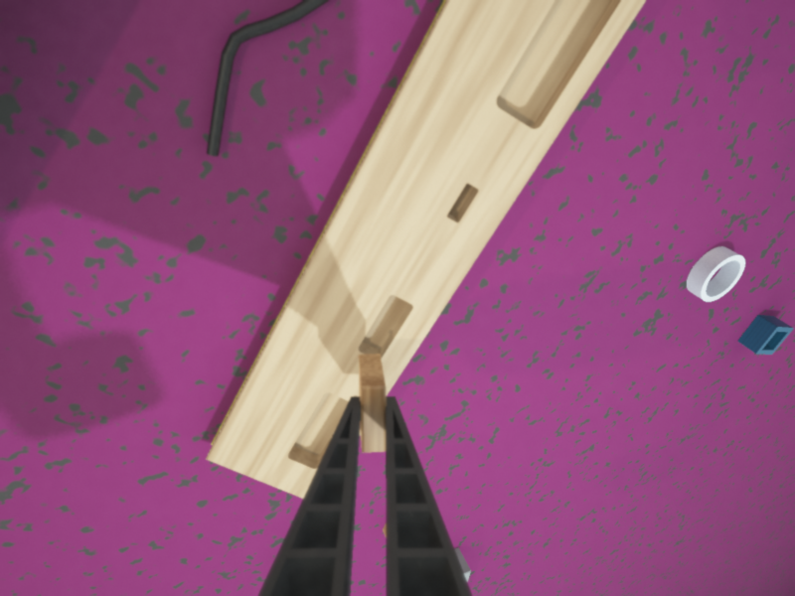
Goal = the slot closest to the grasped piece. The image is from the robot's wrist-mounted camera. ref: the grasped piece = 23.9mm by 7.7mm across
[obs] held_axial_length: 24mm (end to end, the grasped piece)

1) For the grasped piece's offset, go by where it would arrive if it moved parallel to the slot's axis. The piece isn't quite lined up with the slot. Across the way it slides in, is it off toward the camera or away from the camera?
away

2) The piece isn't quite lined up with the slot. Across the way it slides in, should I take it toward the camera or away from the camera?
toward

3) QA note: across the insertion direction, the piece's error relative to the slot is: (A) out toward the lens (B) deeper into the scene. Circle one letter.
B

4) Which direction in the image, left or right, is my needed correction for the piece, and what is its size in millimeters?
Right, 5.2 mm

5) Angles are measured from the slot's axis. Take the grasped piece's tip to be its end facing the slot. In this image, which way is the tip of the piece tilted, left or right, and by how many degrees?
Left, 4 degrees

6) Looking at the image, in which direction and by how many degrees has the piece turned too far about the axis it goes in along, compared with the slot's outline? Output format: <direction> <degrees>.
counterclockwise 29

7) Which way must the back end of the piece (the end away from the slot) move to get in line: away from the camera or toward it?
Away from the camera

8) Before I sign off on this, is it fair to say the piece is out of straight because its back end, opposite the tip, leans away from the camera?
No

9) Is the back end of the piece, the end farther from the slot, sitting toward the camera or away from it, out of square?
Toward the camera
